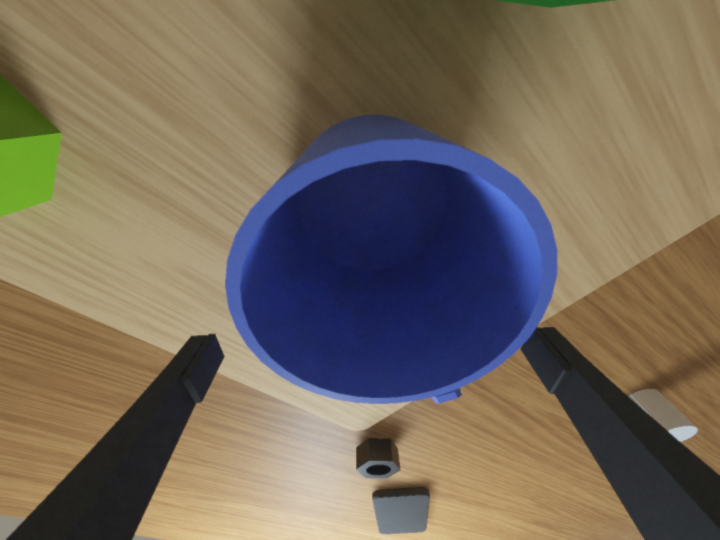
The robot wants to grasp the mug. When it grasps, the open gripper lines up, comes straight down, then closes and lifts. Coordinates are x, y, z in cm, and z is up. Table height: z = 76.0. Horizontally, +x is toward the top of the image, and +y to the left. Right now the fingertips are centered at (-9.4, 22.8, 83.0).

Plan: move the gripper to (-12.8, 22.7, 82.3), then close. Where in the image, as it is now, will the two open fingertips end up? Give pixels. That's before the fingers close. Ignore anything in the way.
(251, 384) and (492, 378)

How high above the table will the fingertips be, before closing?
6.3 cm

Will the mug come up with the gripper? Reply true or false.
true

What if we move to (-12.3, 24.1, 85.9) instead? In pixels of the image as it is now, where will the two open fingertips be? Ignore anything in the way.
(168, 478) and (503, 469)

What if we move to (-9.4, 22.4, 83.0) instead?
(231, 344) and (534, 337)
